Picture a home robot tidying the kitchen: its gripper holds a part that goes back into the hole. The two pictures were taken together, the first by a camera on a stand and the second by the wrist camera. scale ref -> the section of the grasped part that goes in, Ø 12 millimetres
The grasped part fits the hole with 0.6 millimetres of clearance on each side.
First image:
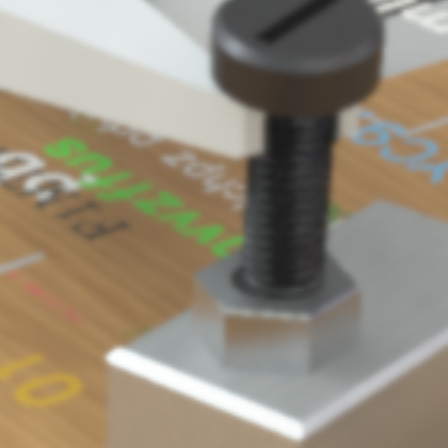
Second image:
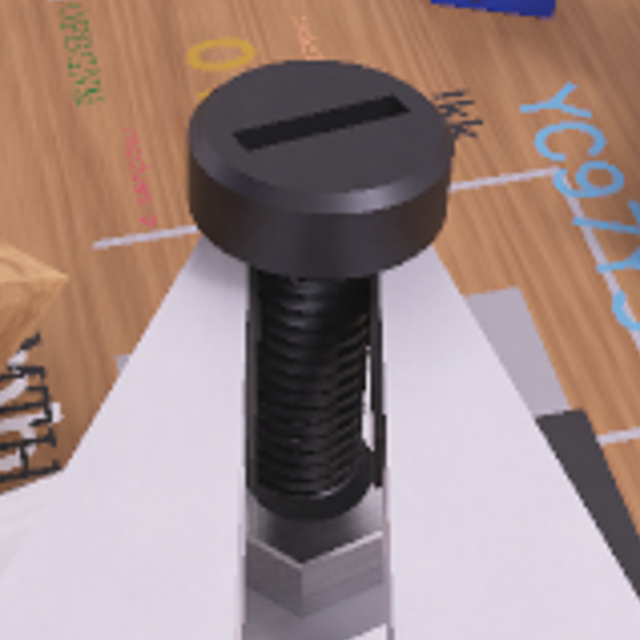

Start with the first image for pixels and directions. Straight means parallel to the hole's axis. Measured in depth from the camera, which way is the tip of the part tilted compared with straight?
Away from the camera
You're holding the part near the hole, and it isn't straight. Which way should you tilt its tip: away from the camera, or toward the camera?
toward
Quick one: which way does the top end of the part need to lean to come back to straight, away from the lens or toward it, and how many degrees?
Away from the lens, 9°
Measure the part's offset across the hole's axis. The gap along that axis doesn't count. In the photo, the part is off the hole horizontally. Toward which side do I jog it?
The left side
